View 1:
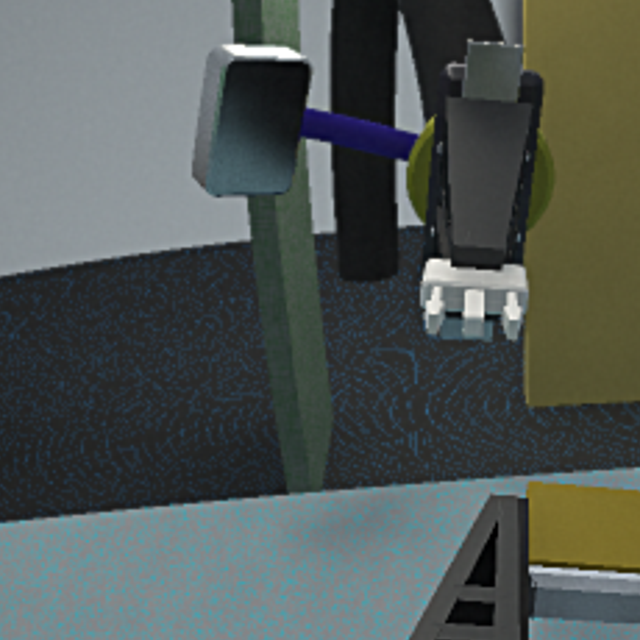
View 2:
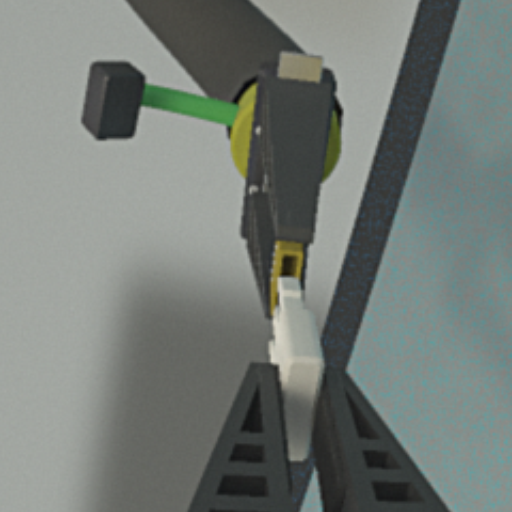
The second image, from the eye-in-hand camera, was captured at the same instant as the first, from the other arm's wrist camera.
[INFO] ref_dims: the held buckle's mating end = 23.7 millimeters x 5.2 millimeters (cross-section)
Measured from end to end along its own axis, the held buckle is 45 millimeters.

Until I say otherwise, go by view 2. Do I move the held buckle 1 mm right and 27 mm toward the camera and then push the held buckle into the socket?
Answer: Not yet. That move goes the wrong way. Swing the held buckle's tail end 3° left, pivoting on its leading end. Move the held buckle 1 mm right and 27 mm away from the camera. Then slide it straight in.
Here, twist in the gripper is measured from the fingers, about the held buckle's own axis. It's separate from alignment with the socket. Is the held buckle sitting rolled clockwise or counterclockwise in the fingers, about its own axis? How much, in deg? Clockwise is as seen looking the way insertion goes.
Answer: 0°
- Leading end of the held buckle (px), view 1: [472, 326]
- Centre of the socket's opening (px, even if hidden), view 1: [602, 508]
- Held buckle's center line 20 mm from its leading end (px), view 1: [473, 301]
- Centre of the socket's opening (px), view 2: [286, 284]
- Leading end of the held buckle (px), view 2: [283, 313]
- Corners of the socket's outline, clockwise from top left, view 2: [282, 253], [298, 255], [289, 313], [274, 312]
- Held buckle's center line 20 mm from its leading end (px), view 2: [289, 353]
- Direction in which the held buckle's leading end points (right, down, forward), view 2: [-0.08, -0.56, 0.82]
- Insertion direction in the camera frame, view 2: [-0.02, -0.59, 0.81]
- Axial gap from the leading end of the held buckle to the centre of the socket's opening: 67 mm
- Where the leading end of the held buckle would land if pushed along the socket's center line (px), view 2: [282, 215]
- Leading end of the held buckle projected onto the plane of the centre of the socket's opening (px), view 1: [451, 472]
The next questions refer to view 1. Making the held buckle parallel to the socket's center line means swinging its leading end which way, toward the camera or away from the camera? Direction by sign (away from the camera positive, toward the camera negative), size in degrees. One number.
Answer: +3
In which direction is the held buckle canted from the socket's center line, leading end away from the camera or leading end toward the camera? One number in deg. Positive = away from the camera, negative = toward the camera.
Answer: -3
